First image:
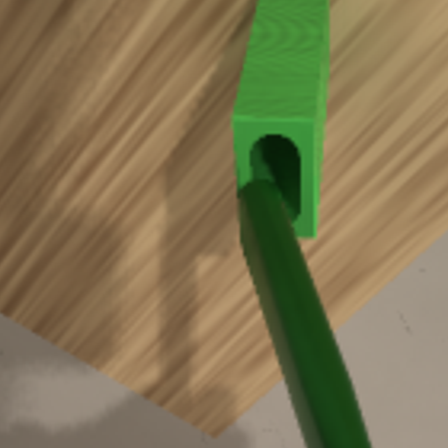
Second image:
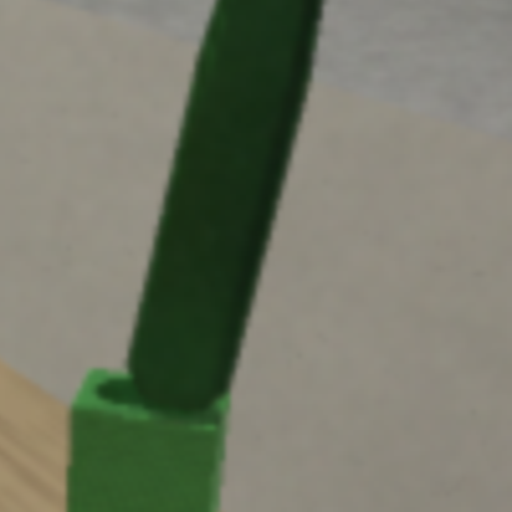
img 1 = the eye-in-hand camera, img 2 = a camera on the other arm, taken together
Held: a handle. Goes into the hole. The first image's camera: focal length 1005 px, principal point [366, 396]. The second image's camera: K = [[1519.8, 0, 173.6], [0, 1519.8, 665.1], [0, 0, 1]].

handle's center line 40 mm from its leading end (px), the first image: [316, 380]
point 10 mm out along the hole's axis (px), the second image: [156, 334]
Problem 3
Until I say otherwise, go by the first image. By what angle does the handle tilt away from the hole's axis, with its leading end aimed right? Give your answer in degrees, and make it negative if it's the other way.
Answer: -18
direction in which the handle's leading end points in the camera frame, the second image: [-0.24, 0.90, 0.37]
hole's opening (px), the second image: [152, 396]
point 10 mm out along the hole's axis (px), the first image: [271, 215]
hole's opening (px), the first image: [276, 182]
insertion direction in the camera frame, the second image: [-0.07, 0.78, 0.62]
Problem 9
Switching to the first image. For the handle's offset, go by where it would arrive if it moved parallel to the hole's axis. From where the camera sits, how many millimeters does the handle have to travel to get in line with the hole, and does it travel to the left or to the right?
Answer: 3 mm, to the right
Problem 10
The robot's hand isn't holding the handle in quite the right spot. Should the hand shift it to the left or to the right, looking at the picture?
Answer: It should shift it to the right.
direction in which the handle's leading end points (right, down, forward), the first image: [-0.28, -0.73, 0.62]
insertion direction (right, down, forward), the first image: [0.01, -0.67, 0.74]
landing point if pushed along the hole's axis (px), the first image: [255, 200]
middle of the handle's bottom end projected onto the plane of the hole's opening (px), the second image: [170, 410]
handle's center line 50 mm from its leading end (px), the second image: [259, 44]
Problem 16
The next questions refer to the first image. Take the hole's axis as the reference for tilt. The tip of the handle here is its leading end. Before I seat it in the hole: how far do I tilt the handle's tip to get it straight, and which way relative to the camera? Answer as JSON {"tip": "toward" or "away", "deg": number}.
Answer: {"tip": "away", "deg": 4}
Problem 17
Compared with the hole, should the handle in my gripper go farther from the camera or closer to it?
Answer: It should go closer to the camera.
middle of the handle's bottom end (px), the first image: [254, 203]
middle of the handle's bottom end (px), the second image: [171, 403]
